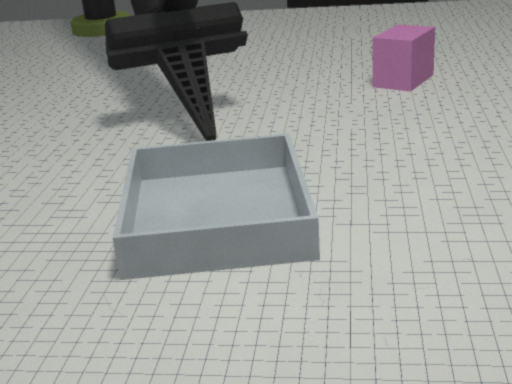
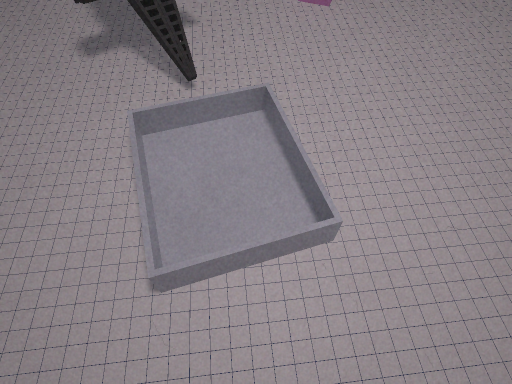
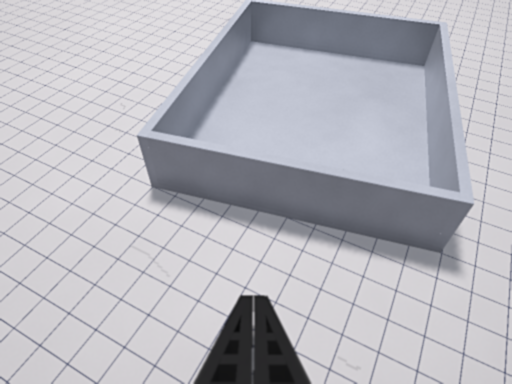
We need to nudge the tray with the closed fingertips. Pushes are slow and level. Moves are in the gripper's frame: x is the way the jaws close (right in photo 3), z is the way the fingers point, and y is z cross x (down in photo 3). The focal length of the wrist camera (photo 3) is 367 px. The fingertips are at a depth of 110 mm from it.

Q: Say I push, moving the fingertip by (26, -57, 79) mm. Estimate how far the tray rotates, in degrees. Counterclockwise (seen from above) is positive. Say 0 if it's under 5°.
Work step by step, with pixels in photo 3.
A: The push goes from (253, 307) to (310, 114).
In photo 3, it goes mostly up.
The center of mass is at (317, 102). Projected to the push's height, it's at (319, 95).
The push's line passes through the center of mass.
Pushing up, through the center of mass, slides it with almost no turn.
Answer: 0

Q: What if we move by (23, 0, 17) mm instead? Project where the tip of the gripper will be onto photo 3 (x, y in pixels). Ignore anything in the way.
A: (321, 282)

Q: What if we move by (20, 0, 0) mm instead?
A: (321, 308)
